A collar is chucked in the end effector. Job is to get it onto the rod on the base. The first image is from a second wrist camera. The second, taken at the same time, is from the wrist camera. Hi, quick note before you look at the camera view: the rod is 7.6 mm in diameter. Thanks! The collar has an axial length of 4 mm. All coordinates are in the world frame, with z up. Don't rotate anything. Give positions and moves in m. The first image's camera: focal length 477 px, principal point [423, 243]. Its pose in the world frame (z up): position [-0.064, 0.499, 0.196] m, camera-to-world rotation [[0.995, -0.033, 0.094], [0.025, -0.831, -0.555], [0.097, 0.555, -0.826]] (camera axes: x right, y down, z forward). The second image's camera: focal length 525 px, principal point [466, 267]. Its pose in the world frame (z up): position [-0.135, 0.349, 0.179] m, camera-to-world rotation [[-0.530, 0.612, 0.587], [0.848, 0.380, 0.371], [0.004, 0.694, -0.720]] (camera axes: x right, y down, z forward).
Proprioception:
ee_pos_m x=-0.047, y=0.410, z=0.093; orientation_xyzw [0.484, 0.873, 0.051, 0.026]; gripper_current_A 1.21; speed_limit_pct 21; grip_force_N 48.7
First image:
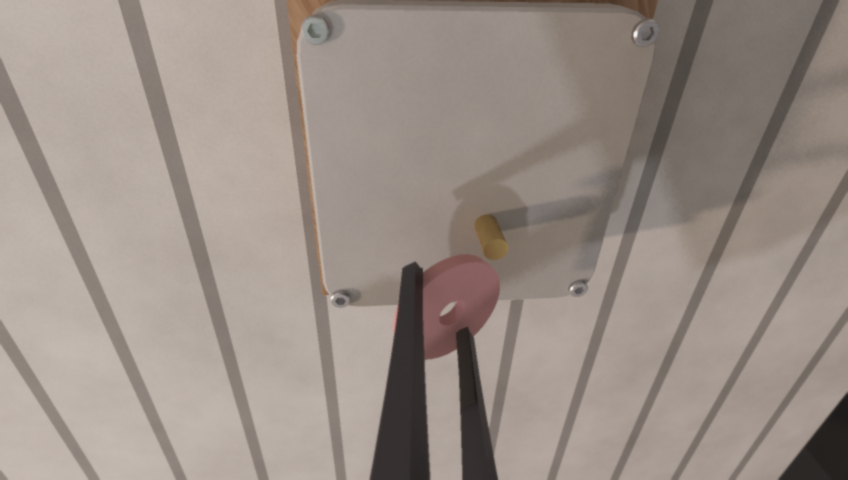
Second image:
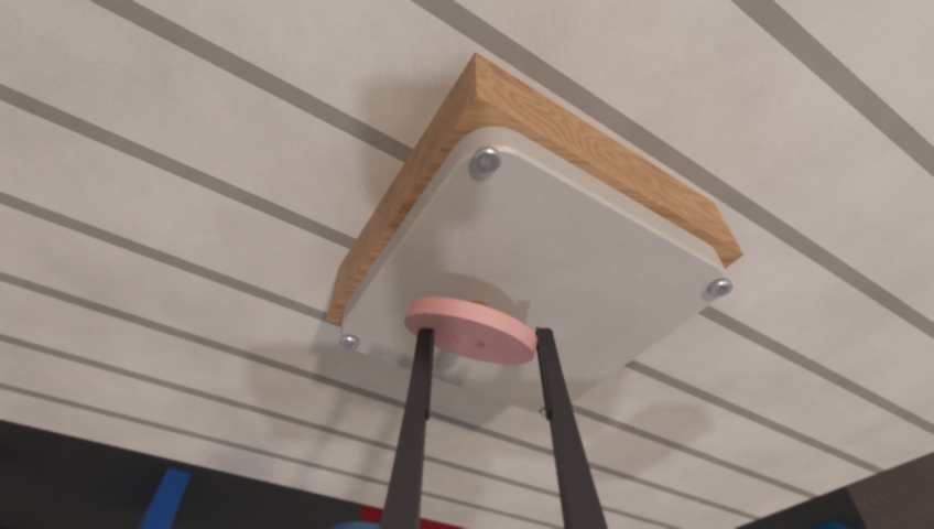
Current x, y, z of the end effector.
x=-0.047, y=0.410, z=0.093
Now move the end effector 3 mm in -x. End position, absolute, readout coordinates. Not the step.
x=-0.050, y=0.410, z=0.093
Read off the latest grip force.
48.7 N
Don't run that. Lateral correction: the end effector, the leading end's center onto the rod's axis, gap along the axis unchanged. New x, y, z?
x=-0.031, y=0.422, z=0.093
